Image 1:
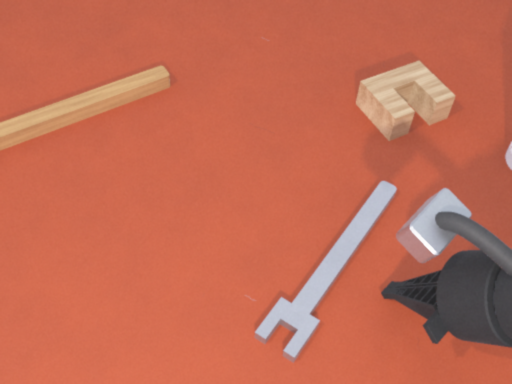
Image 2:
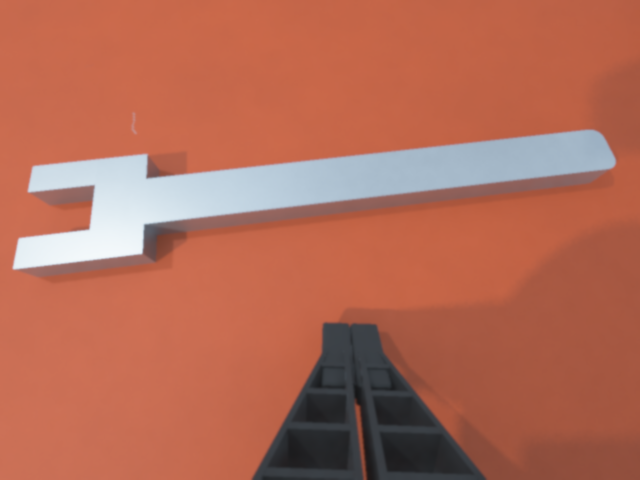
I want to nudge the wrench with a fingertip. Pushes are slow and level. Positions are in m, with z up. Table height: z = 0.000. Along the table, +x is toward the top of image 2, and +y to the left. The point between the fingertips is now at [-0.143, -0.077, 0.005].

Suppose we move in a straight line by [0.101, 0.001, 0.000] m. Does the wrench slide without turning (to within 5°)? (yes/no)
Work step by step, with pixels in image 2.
The push goes from [349, 331] to [339, 91].
In image 2, it goes mostly up.
The center of mass is at [303, 189].
The push's line passes right of the center of mass.
Pushing up, right of the center of mass, turns it counterclockwise.
Answer: no
